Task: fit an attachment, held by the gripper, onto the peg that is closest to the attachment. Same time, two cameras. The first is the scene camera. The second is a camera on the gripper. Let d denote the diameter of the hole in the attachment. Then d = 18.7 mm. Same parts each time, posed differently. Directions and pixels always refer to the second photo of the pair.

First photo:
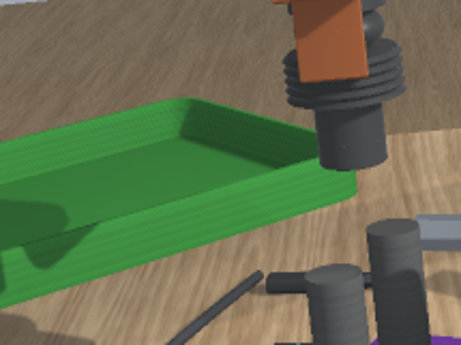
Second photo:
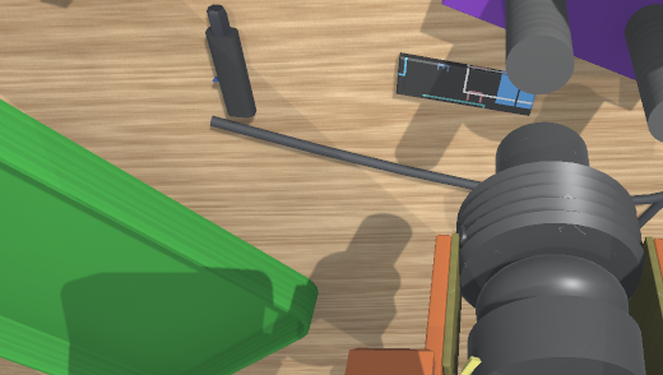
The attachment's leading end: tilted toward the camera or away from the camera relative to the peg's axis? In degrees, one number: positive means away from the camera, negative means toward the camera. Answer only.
0
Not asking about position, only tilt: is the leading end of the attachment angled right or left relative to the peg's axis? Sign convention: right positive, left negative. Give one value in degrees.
0
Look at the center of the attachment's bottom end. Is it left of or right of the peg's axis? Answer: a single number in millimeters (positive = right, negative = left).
-1.2
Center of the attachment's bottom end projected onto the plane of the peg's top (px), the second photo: [537, 99]

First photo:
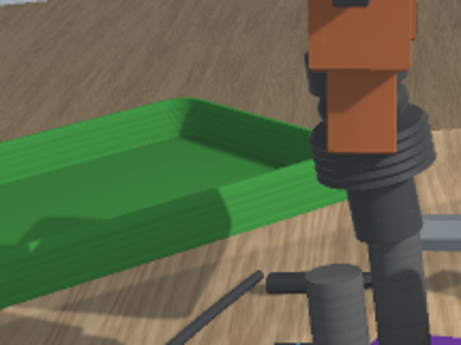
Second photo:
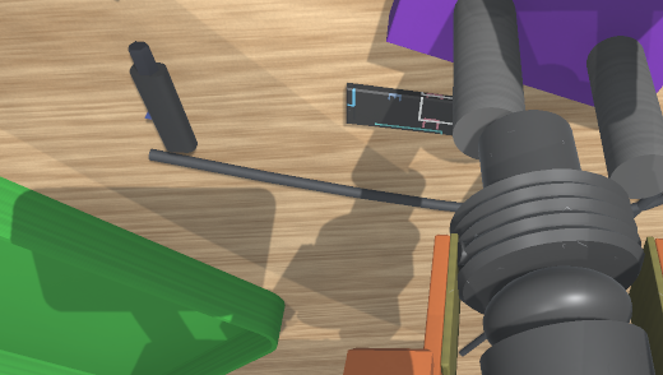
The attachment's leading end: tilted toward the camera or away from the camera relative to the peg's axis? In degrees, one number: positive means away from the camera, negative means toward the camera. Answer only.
-5
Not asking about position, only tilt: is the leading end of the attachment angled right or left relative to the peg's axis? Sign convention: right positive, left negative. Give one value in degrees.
-4
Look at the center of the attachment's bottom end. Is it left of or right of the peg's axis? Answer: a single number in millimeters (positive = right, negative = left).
+7.9
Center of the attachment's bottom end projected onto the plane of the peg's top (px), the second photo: [524, 136]

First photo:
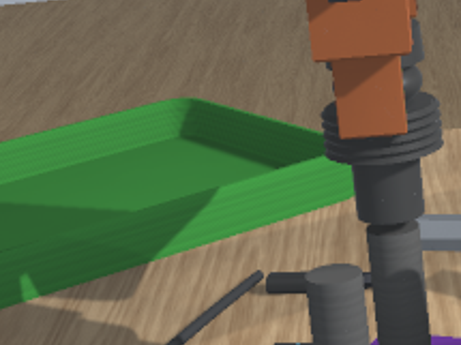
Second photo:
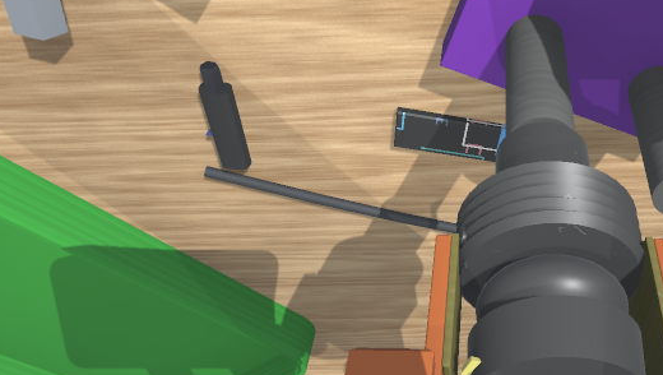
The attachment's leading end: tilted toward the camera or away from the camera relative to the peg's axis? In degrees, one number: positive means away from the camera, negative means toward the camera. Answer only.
0
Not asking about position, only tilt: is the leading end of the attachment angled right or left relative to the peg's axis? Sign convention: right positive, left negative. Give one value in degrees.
0
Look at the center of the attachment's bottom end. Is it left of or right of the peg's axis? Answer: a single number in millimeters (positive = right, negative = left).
0.0
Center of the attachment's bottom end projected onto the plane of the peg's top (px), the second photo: [540, 145]

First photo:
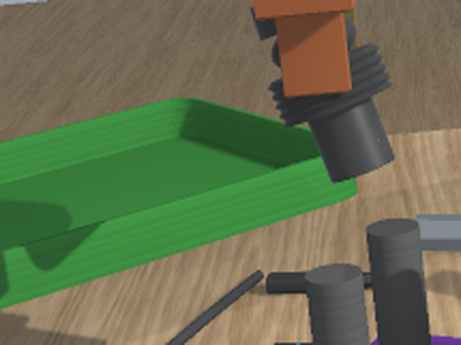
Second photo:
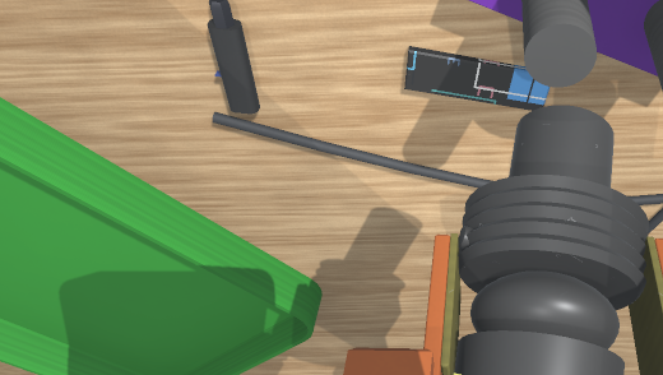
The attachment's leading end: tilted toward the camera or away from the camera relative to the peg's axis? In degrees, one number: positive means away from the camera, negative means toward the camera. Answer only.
-14
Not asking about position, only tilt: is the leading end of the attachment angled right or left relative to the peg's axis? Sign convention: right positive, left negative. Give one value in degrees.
+10
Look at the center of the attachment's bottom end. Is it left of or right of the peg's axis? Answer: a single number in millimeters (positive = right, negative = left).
-1.0
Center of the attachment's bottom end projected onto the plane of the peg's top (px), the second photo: [559, 83]
